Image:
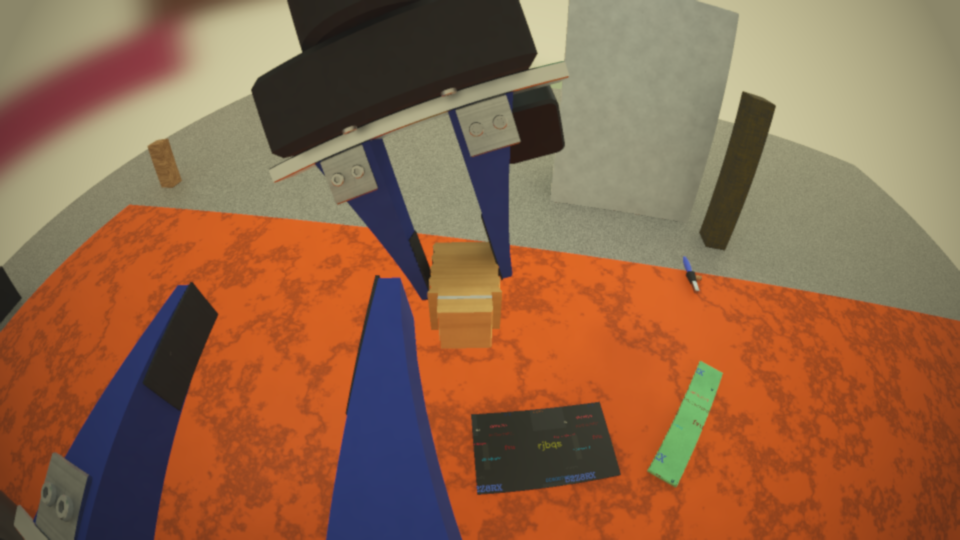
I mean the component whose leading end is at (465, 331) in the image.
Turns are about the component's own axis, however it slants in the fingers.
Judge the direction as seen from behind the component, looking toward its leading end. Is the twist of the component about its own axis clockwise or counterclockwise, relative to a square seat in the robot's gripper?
Counterclockwise
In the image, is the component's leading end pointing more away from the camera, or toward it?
Toward
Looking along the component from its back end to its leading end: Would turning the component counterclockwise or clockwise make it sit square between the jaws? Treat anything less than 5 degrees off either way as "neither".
Clockwise
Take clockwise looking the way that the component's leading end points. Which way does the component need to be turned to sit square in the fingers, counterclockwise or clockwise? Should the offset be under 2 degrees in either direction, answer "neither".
Clockwise
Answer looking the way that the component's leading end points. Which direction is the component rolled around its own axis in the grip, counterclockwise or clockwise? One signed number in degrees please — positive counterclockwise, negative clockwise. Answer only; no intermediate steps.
18
